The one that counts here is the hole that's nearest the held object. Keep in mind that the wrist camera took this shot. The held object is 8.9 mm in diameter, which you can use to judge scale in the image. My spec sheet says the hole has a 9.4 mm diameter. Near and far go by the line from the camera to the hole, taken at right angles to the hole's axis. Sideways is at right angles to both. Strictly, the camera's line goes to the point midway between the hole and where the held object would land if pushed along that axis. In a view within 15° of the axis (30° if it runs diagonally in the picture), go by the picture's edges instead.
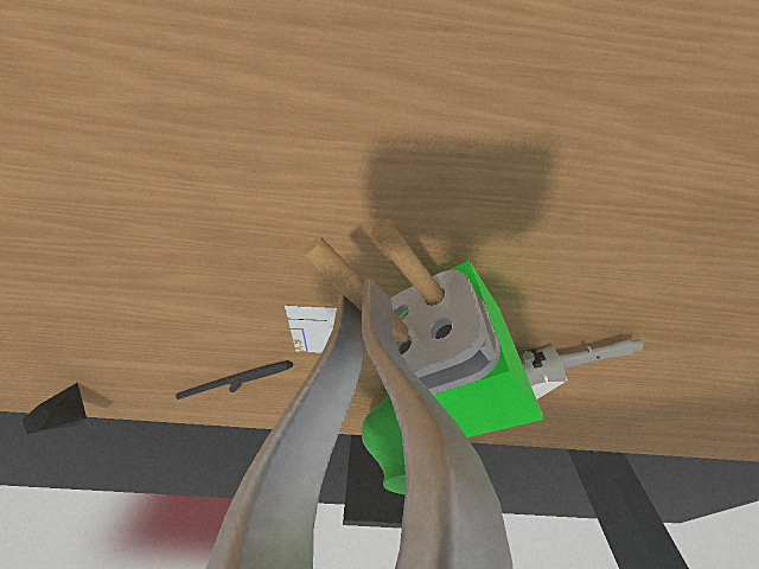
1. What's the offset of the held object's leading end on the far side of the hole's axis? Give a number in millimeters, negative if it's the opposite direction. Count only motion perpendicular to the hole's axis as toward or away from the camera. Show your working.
Tip at [405, 339], hole at [401, 344]
Gap along the axis ≈ 0.2 mm
Pushed straight in, it lands at [406, 339]
Its miss has a component of 0.5 px closer to the camera
Scale that way ≈ 1.6 px/mm
Offset = 0.5 / 1.6 = 0.3 mm
Answer: -0.3
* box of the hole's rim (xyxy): [392, 334, 410, 354]
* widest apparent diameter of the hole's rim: 22 px
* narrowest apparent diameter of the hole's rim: 15 px
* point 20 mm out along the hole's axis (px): [373, 317]
